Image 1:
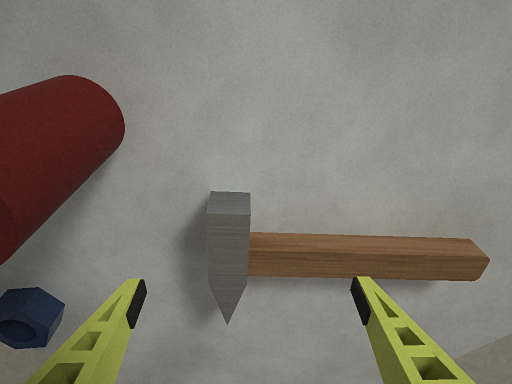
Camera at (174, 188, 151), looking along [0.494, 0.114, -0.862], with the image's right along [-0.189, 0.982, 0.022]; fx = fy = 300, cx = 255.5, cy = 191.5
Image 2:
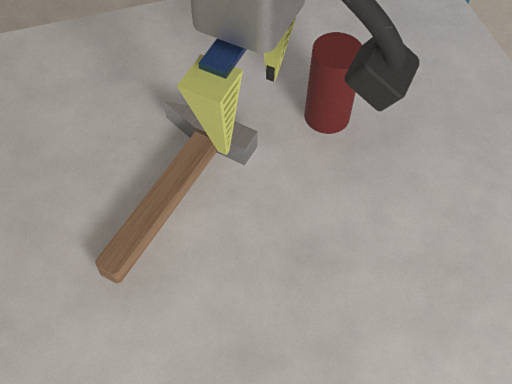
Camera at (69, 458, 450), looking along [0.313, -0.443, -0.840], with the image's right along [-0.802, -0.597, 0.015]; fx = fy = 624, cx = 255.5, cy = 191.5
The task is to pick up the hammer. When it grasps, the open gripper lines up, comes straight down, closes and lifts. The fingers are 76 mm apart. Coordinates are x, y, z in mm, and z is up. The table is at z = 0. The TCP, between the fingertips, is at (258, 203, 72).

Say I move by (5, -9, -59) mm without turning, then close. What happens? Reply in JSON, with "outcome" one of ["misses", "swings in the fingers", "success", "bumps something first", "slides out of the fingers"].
{"outcome": "success"}

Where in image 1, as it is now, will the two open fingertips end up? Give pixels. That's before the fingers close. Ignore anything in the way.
(161, 205) and (300, 204)

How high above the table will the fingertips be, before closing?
13 mm

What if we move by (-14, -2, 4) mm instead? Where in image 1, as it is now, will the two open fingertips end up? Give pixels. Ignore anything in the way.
(137, 265) and (364, 263)

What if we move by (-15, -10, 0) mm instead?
(116, 252) and (338, 250)

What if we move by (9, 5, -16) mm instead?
(168, 272) and (344, 270)

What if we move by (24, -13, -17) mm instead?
(127, 290) and (294, 288)

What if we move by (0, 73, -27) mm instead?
(321, 259) and (479, 258)

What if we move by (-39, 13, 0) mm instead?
(190, 201) and (434, 200)
